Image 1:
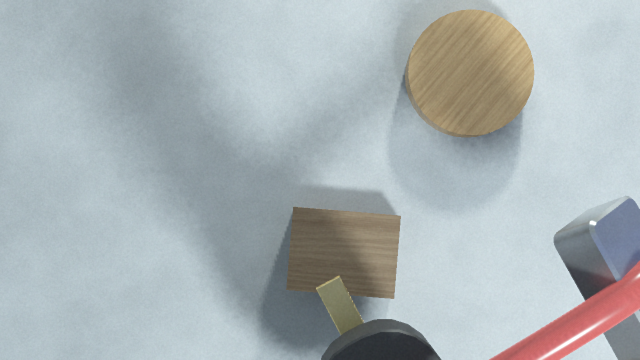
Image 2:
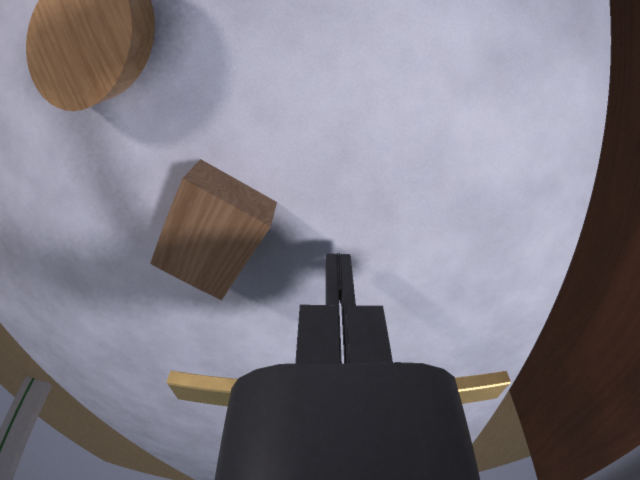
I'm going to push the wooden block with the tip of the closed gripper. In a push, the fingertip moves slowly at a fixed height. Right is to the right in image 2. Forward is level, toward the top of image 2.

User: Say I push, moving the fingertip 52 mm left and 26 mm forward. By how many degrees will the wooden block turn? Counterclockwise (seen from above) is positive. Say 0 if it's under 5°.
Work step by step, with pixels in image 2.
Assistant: The push goes from [337, 259] to [230, 215].
In image 2, it goes mostly left.
The center of mass is at [209, 233].
The push's line passes above the center of mass.
Pushing left, above the center of mass, turns it counterclockwise.
Answer: 29

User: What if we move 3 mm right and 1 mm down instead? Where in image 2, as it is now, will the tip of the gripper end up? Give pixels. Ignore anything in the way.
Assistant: [343, 259]

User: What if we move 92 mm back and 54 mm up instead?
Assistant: [334, 429]
